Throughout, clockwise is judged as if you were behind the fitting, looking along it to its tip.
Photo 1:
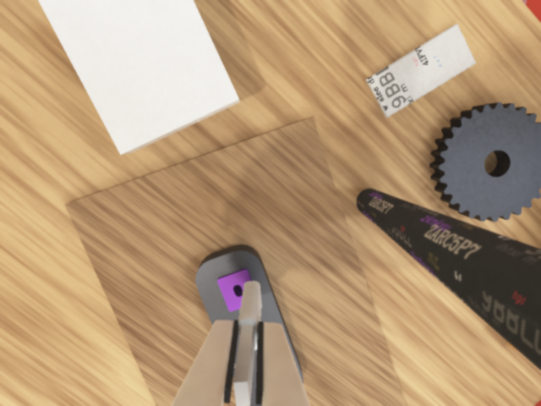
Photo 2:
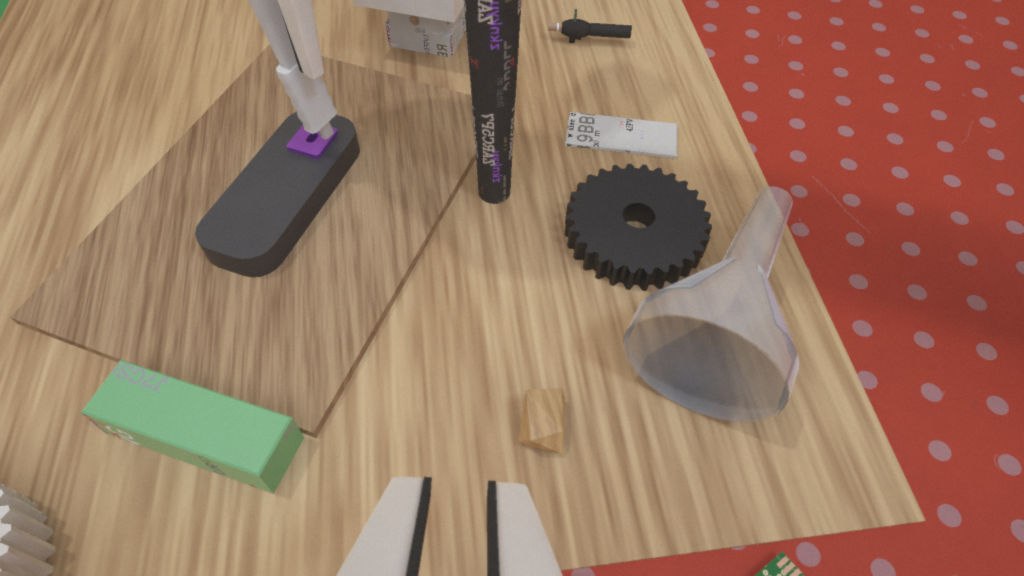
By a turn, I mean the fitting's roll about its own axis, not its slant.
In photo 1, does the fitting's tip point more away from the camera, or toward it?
Away
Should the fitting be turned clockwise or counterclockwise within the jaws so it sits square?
Clockwise
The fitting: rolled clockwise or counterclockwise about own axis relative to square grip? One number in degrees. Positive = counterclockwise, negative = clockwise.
9
